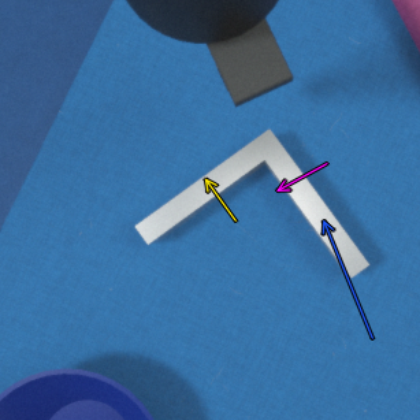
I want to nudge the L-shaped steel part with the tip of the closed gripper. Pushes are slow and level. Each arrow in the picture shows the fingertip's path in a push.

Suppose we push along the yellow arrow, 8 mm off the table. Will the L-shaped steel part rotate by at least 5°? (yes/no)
yes
